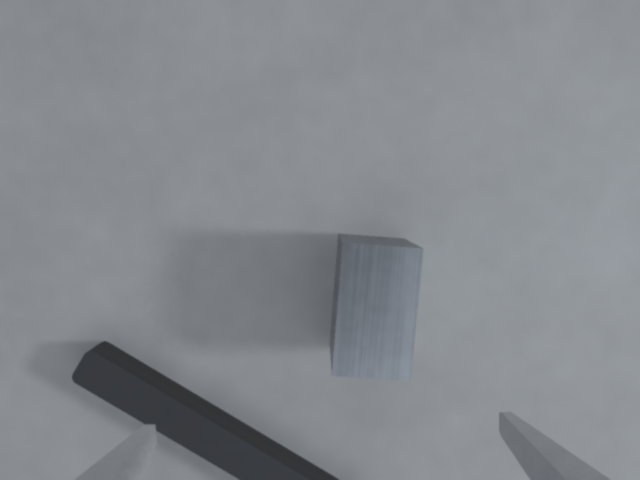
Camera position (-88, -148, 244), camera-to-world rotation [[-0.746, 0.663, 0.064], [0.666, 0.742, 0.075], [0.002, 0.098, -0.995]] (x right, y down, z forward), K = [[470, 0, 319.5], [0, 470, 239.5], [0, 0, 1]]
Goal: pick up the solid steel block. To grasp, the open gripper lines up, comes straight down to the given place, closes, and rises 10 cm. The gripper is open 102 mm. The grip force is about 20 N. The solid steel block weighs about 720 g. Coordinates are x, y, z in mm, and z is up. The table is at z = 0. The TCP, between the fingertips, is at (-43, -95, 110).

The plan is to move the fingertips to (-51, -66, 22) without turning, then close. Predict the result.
It slips out as the fingers close.
